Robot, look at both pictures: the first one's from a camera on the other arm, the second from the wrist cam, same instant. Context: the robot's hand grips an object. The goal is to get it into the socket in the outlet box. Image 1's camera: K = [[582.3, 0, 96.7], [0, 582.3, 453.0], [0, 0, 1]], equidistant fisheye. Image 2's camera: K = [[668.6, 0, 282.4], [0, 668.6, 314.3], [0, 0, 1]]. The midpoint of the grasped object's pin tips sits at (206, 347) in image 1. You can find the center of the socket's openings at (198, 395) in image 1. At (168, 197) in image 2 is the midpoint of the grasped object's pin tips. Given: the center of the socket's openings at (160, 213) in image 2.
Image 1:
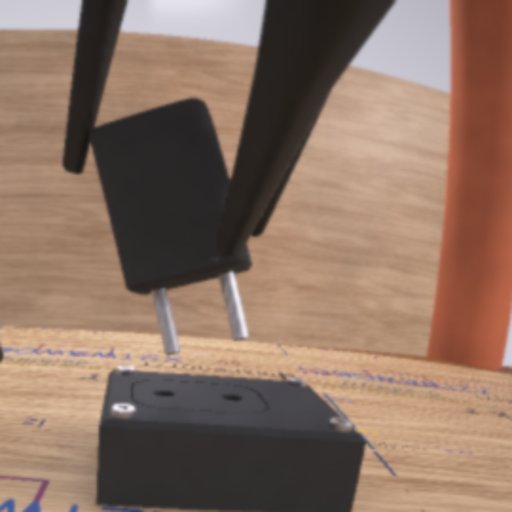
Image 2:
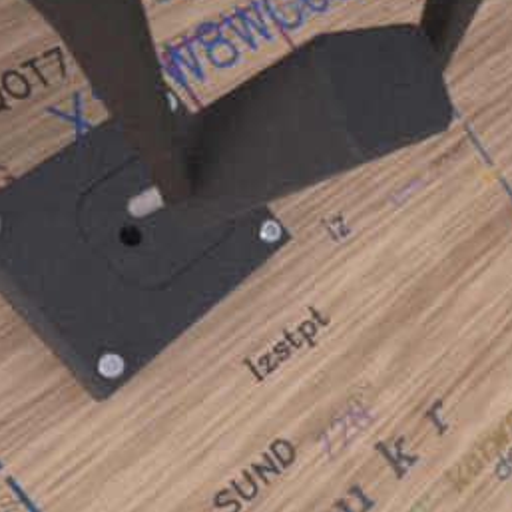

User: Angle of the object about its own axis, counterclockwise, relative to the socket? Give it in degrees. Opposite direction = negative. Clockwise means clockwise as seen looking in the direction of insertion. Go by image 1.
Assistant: -15
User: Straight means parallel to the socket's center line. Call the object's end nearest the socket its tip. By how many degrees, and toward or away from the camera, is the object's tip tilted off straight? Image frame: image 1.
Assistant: 11 degrees, toward the camera.
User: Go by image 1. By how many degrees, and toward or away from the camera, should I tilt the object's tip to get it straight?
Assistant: 11 degrees, away from the camera.
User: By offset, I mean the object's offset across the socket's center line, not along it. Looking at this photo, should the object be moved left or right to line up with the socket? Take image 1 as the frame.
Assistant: It should be moved left.
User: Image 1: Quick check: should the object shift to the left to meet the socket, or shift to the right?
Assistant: It should shift to the left.
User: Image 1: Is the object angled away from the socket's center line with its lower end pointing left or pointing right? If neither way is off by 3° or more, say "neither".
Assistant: Right
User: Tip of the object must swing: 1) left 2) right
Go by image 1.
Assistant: 1
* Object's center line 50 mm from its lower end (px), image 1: (164, 172)
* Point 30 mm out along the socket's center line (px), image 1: (206, 286)
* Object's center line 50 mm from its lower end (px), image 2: (322, 120)
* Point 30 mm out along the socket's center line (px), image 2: (190, 171)
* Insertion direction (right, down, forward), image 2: [-0.38, 0.16, 0.91]
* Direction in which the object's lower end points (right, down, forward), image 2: [-0.67, 0.15, 0.72]
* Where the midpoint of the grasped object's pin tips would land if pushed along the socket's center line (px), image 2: (156, 215)
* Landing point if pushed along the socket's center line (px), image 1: (202, 395)
